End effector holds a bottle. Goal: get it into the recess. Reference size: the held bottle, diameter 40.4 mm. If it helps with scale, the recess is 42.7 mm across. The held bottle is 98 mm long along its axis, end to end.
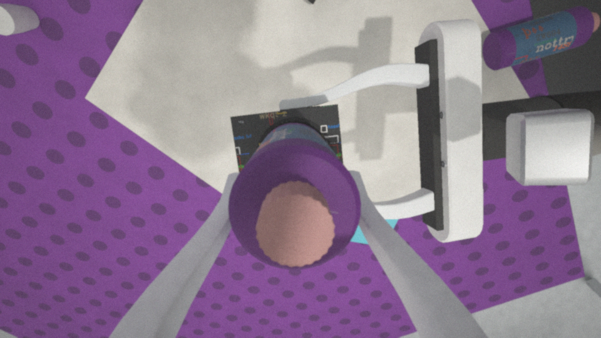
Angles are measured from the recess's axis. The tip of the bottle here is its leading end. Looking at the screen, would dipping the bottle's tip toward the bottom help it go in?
Yes
